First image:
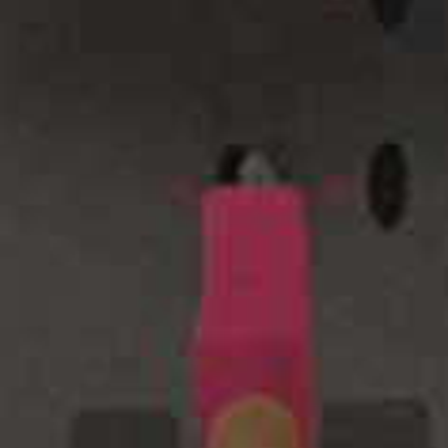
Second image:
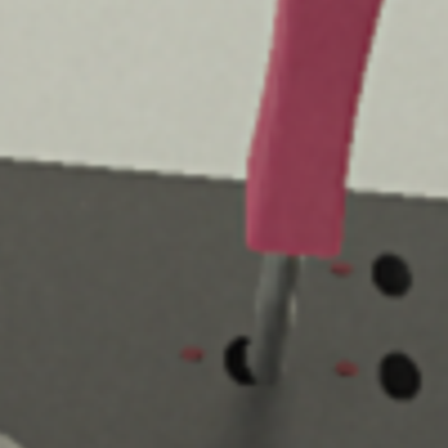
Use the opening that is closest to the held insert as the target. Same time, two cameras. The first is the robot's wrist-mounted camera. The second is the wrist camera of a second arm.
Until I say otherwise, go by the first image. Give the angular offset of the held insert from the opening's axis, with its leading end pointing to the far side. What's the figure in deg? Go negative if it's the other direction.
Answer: -4

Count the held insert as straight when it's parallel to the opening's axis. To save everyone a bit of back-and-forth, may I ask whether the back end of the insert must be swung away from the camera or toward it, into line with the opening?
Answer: Toward

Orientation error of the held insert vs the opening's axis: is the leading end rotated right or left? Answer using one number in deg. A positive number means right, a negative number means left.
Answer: +1

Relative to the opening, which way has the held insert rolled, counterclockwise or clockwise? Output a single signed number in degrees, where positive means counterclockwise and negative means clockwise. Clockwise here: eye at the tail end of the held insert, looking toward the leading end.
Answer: +1

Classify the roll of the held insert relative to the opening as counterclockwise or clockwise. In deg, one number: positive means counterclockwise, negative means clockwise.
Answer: +1

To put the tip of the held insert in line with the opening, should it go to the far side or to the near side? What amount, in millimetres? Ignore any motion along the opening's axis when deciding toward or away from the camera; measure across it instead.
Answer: near side, 0.3 mm
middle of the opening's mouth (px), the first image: (235, 189)
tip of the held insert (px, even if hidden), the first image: (256, 193)
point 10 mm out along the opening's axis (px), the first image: (235, 231)
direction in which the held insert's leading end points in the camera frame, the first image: [-0.05, -0.54, 0.84]
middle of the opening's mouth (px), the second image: (244, 361)
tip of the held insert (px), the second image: (266, 361)
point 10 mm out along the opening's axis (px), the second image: (261, 261)
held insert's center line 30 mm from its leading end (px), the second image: (317, 54)
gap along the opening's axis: 0.4 mm
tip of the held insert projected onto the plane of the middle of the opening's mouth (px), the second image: (265, 365)
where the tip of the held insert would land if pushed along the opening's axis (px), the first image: (256, 192)

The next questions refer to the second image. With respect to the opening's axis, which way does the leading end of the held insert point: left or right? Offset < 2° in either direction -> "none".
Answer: none
